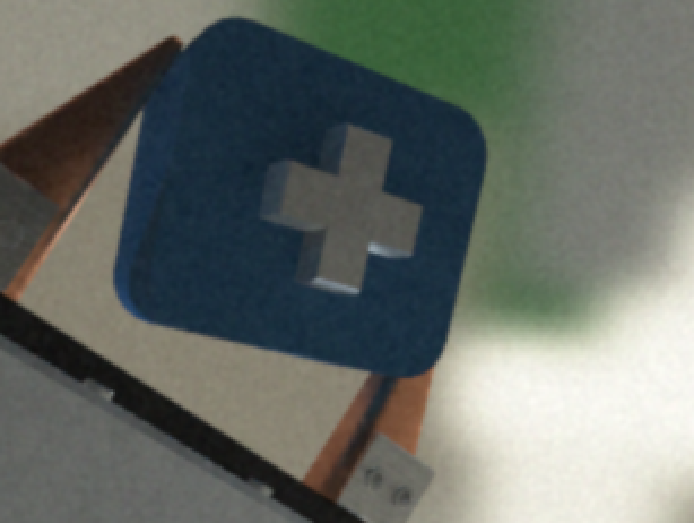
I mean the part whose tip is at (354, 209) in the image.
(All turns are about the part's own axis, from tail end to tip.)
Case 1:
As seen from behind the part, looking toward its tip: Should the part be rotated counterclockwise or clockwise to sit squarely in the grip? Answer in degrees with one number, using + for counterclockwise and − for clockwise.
21
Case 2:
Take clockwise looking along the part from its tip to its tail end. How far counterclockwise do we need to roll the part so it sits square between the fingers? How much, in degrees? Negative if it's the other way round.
-21
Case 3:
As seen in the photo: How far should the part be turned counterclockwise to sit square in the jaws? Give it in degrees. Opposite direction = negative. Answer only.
-21
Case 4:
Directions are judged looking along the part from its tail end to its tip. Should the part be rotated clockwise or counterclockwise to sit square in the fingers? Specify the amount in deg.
21° counterclockwise
